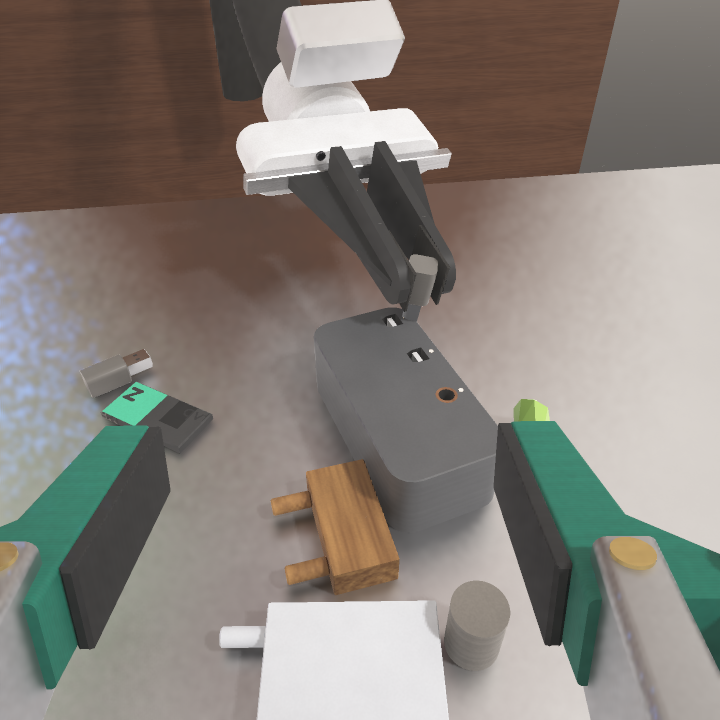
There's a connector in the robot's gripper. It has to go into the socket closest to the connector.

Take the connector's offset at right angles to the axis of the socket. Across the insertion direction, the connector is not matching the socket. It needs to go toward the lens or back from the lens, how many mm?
Toward the lens, 4.1 mm.

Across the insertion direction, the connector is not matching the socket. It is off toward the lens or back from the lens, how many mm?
Back from the lens, 4.1 mm.

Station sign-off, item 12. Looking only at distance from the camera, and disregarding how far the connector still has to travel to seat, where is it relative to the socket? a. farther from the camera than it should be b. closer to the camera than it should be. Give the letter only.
a

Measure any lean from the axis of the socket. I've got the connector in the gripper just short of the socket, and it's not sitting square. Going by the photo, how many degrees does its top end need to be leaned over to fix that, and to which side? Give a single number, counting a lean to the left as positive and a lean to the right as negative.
8.1°

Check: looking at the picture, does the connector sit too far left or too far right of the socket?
Too far right

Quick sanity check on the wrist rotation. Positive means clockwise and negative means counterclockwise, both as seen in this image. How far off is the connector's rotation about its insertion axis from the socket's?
29.9°

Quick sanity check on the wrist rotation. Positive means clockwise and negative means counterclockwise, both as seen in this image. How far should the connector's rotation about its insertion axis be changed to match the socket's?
-29.9°

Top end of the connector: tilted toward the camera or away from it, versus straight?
Toward

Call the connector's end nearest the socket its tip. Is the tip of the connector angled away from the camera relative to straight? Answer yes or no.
yes

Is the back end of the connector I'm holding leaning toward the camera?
Yes.
